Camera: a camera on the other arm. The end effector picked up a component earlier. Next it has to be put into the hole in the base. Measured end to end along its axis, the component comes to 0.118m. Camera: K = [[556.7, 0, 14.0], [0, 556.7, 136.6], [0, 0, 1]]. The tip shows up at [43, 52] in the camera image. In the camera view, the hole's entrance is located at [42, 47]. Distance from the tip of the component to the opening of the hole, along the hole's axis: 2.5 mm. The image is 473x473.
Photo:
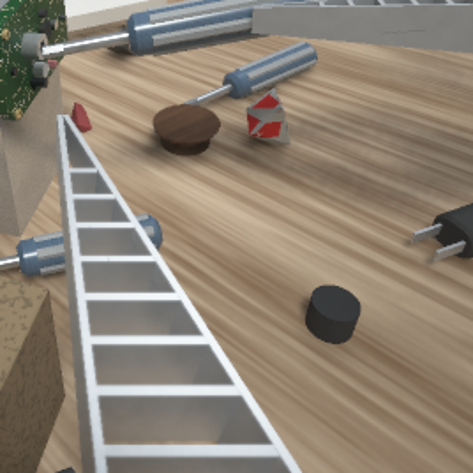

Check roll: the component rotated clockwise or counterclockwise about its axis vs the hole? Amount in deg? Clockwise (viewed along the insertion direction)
Hard to tell from this view: somewhere between 44° clockwise and 17° counterclockwise. I'd look again from closer, or from another side.
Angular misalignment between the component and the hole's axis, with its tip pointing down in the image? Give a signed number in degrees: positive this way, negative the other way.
15
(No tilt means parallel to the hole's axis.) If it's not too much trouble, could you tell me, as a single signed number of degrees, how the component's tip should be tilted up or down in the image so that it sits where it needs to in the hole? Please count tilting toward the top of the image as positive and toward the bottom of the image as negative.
+15°
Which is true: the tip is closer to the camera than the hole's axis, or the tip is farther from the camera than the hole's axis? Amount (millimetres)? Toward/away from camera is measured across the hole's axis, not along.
Hard to tell from this view: somewhere between 13 mm closer and 2 mm closer. A closer look or another angle would help.
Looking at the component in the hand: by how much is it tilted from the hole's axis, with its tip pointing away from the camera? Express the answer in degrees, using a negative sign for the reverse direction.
-16
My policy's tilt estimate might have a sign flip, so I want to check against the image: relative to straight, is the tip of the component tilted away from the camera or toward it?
The tip is tilted toward the camera.
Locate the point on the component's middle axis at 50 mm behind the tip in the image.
[148, 32]
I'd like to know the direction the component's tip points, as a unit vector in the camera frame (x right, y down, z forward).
[-0.97, 0.15, 0.18]
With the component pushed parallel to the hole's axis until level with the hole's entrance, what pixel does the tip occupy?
[38, 52]
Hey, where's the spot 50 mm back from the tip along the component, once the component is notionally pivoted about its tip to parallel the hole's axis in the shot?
[147, 61]
